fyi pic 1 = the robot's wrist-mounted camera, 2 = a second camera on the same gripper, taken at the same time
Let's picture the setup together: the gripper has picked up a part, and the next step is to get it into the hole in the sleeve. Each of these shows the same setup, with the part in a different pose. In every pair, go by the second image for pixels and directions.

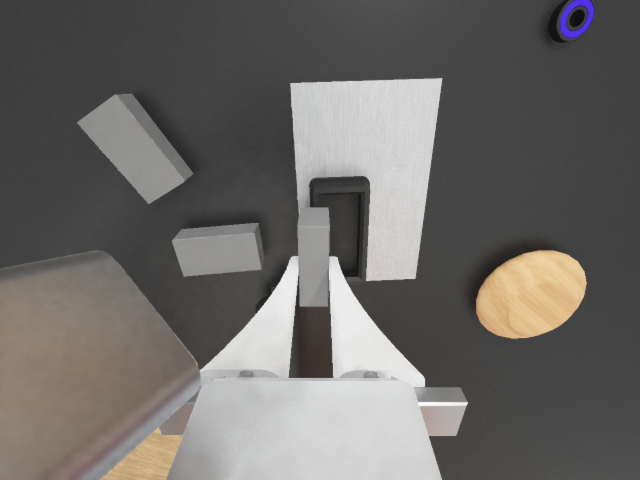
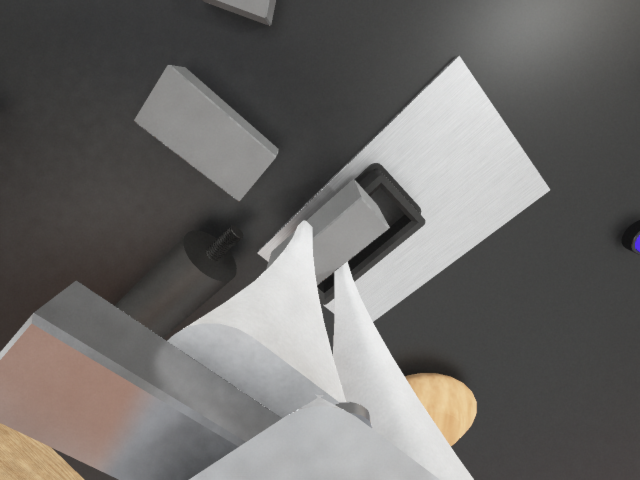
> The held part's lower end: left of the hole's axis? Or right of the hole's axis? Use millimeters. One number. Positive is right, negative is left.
-11
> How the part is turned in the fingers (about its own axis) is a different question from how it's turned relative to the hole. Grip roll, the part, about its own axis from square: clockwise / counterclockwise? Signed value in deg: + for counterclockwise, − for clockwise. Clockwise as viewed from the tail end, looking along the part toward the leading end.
0
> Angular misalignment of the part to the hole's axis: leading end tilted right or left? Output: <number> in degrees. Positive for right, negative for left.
1
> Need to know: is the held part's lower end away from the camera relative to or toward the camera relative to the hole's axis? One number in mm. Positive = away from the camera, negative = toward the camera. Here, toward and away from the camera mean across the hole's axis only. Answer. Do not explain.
-13
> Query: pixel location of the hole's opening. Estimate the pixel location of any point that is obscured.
(350, 246)
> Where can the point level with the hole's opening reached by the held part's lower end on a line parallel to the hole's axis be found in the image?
(322, 226)
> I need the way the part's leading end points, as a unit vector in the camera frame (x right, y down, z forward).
[0.00, -0.42, 0.91]

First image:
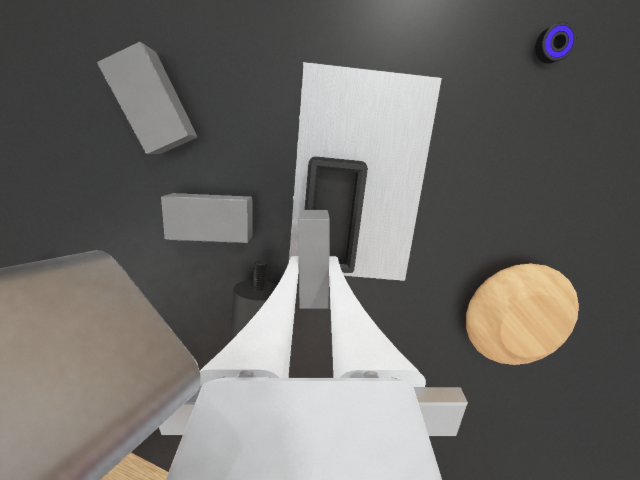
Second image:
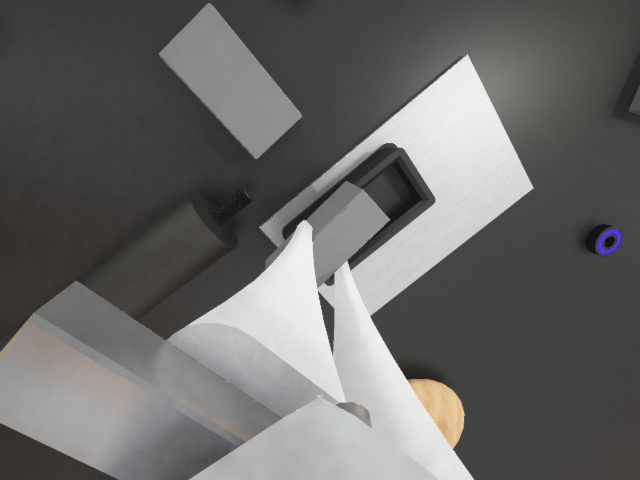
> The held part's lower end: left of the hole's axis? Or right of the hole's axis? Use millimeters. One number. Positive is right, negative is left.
-22
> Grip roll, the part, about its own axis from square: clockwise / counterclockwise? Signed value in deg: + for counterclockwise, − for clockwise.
0
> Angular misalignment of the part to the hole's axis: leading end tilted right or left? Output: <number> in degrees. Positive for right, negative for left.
0
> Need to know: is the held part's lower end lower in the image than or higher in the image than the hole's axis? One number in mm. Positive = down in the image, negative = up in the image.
4
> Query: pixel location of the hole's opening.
(363, 220)
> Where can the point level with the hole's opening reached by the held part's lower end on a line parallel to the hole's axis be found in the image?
(316, 231)
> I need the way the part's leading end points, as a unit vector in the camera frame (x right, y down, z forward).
[-0.16, -0.30, 0.94]

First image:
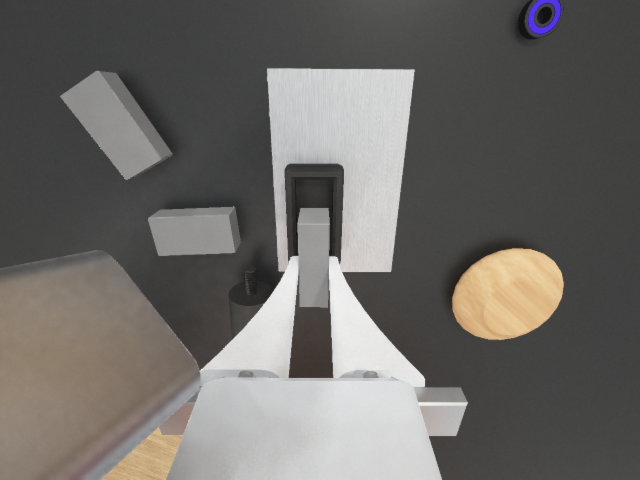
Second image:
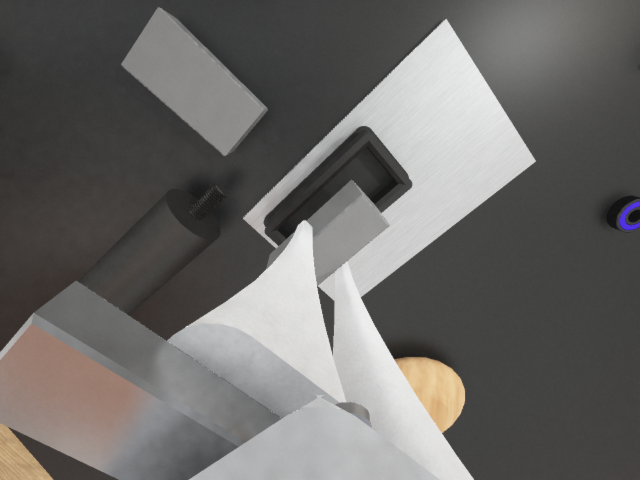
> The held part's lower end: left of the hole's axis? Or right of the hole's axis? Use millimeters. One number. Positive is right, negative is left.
-9
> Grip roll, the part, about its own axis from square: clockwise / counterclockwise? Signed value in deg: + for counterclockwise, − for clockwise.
0
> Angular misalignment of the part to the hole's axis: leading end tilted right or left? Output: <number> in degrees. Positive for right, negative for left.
-1
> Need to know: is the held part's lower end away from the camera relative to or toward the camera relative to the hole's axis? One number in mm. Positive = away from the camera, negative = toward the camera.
6
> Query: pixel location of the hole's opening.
(336, 208)
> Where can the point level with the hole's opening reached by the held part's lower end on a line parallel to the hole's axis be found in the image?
(320, 224)
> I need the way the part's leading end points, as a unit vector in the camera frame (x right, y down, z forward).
[-0.04, -0.38, 0.92]

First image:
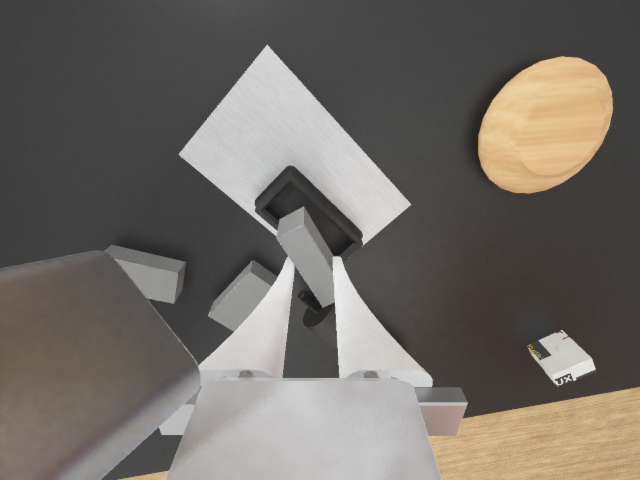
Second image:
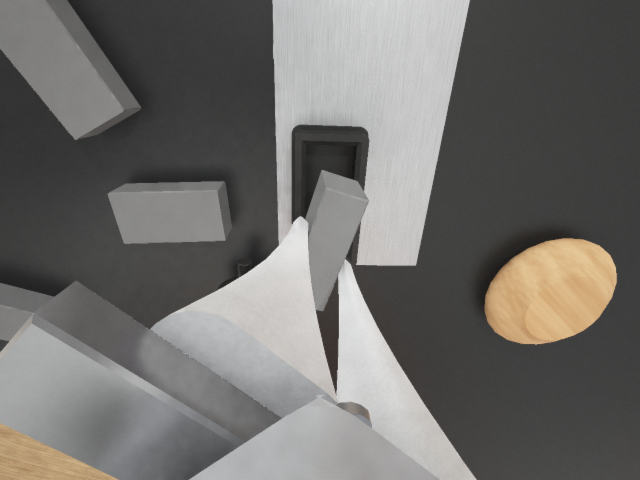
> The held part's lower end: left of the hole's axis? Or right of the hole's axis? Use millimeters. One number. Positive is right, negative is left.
-5
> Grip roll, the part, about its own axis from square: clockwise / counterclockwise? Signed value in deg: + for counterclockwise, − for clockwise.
29
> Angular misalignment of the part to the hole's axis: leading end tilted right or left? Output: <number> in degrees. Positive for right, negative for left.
-1
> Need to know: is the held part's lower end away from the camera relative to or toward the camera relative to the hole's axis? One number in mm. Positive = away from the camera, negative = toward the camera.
5
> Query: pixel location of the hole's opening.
(328, 207)
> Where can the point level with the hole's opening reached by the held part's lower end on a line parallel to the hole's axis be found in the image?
(319, 217)
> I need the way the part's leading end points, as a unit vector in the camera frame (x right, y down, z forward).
[-0.05, -0.44, 0.90]
